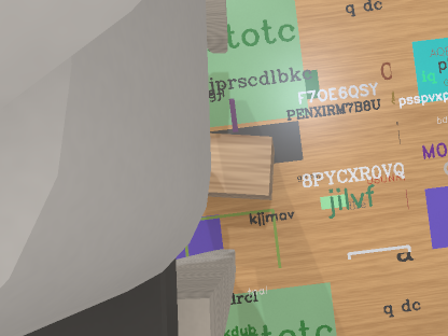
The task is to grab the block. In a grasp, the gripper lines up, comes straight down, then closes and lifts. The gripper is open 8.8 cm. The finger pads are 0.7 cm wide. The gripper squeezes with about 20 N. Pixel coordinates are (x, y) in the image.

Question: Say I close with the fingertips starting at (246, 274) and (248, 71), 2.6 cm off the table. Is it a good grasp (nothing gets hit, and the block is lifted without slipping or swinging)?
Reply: Yes
